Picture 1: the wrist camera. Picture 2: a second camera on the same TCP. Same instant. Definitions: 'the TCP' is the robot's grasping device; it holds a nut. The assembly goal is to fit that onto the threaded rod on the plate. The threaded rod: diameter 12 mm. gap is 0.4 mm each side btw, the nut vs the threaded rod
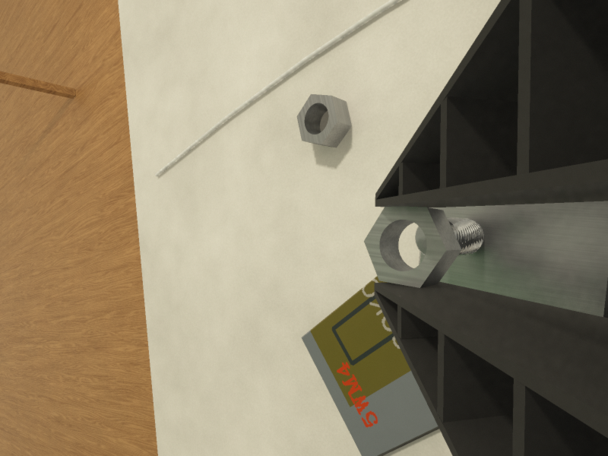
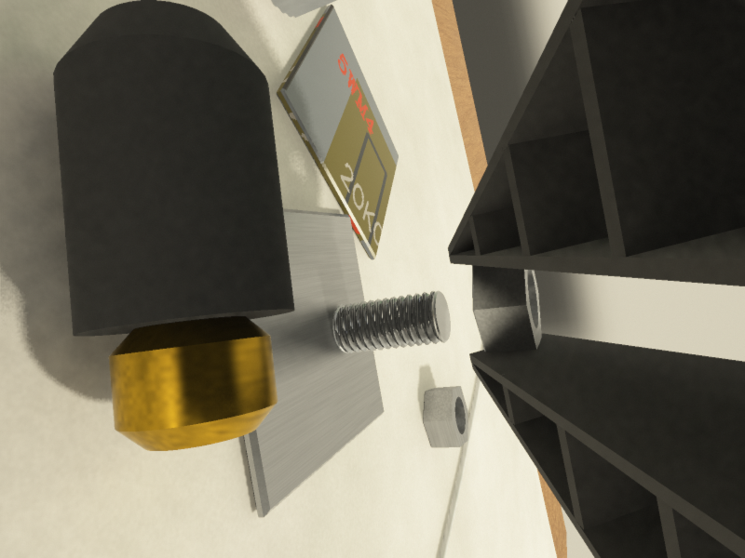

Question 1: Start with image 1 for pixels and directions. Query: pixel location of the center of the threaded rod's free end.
x=433, y=237
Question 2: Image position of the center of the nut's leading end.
x=420, y=245
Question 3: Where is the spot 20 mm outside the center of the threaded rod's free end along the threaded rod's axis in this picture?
x=398, y=238
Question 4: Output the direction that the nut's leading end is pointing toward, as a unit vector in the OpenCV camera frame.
[0.65, 0.04, 0.76]
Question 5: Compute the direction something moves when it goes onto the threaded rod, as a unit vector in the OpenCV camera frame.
[0.66, 0.00, 0.75]
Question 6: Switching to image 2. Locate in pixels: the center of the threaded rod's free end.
x=443, y=316
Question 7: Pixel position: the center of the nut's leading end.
x=483, y=302
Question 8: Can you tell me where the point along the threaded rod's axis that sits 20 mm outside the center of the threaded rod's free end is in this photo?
x=536, y=303
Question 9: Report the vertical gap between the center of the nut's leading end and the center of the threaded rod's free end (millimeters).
9.4 mm
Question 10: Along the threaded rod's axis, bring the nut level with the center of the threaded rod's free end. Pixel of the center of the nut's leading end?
x=441, y=308
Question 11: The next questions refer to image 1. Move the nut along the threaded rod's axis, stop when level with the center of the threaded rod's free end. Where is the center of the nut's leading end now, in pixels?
x=435, y=244
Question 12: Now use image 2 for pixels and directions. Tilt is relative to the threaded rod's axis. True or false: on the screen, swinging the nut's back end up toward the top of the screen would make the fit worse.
False
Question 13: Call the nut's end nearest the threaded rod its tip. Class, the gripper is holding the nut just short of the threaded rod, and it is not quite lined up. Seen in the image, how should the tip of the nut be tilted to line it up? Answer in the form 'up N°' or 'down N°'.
down 2.1°
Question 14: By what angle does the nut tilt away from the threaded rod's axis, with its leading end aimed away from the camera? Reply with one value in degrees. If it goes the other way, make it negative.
0.6
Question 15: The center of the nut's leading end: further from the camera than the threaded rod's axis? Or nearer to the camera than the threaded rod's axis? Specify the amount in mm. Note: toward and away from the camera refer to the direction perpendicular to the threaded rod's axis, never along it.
nearer, 0.9 mm
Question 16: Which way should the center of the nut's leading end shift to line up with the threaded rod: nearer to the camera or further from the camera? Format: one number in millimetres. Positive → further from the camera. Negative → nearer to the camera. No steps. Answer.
0.9
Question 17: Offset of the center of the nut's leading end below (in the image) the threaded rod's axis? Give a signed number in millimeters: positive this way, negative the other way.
-1.8
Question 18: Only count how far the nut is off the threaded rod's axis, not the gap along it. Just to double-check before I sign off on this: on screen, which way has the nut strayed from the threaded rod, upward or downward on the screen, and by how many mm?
Upward, 1.8 mm
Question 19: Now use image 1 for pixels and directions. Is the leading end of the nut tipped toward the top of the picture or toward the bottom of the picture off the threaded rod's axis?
down
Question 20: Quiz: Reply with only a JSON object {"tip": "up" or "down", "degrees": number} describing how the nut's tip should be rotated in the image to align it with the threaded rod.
{"tip": "up", "degrees": 1.8}
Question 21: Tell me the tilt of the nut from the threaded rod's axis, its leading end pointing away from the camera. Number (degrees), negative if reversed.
1.1
